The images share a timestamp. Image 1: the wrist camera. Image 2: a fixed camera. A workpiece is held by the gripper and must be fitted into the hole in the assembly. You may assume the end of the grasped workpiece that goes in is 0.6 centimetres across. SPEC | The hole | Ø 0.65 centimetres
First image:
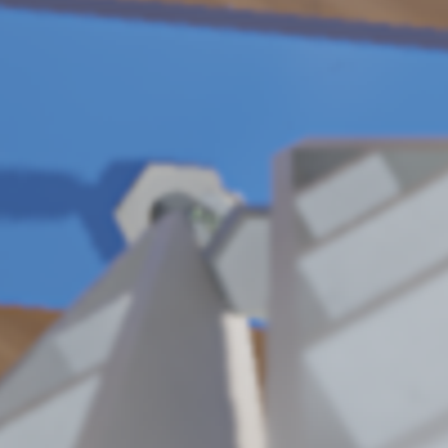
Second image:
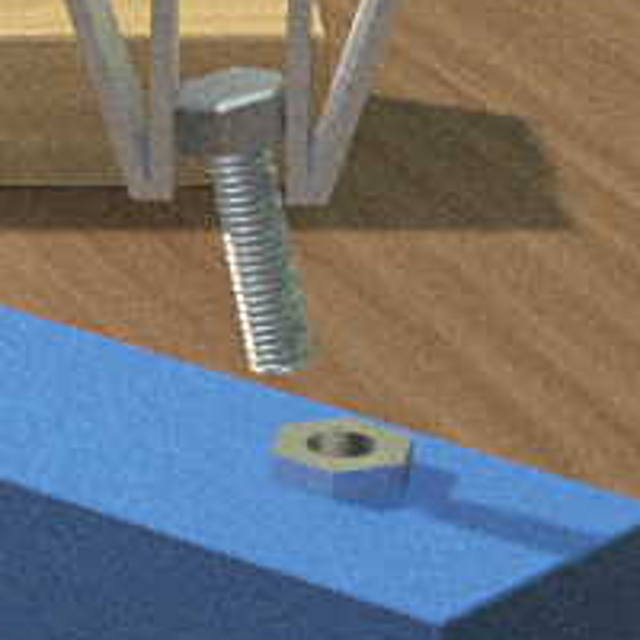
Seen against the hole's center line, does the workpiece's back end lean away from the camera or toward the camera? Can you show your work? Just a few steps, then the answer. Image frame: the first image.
Tip at (218, 215)
20 mm back along its center line: (254, 251)
If it were straight, that would be at (218, 277)
The difference has a component of 25.4 px toward the camera
At about 10.56 px/mm, that's 25.4 / 10.56 = 2.4 mm
Its back end leans asin(2.4 / 20) = 7° that way, so its tip points away from the camera
=> Toward

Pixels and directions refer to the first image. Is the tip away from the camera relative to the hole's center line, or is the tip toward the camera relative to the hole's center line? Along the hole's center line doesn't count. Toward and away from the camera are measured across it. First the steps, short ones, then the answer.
The first image: tip at (218, 215), hole at (176, 219)
The second image: tip at (283, 362), hole at (341, 444)
Let g be the gap along the axis, d the offset away from the first image's camera, and s the offset to the right in the first image
s ≈ 4.4 mm
In the first image it looks -0.8 mm out along the axis: 0.28 g + 0.96 d - 0.05 s = -0.8
In the second image it looks 7.2 mm out along the axis: 0.93 g + 0.31 d + 0.2 s = 7.2
Solving: g = 7.8 mm, d = -2.9 mm
=> Toward

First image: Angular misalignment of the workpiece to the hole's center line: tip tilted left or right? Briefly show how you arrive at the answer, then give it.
Tip at (218, 215)
20 mm back along its center line: (254, 251)
If it were straight, that would be at (218, 277)
The difference has a component of 34.7 px right
At about 10.92 px/mm, that's 34.7 / 10.92 = 3.2 mm
Its back end leans asin(3.2 / 20) = 9° that way, so its tip points left
=> Left
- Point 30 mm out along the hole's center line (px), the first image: (167, 314)
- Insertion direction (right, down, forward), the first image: [-0.01, -0.14, 0.99]
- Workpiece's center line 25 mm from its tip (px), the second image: (229, 105)
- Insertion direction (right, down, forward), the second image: [0.04, 0.97, 0.24]
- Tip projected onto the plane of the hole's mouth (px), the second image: (282, 442)
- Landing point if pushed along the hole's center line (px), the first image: (217, 195)
